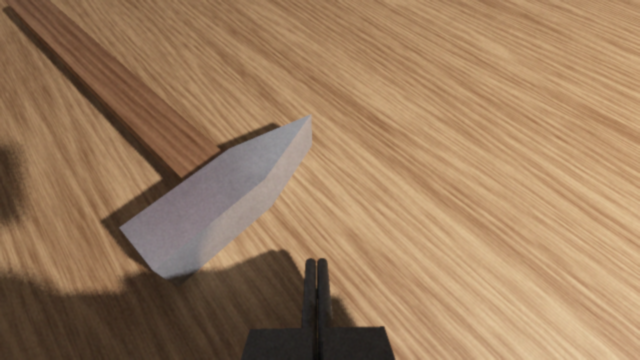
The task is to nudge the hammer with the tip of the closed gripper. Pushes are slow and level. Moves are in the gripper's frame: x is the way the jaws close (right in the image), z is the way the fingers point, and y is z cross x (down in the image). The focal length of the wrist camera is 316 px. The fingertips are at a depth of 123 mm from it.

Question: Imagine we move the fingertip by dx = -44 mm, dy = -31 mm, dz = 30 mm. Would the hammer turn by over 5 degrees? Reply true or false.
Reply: false

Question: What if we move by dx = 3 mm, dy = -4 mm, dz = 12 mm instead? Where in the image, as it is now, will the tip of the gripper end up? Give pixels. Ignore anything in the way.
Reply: (324, 263)

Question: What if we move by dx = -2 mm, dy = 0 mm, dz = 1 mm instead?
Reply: (311, 285)
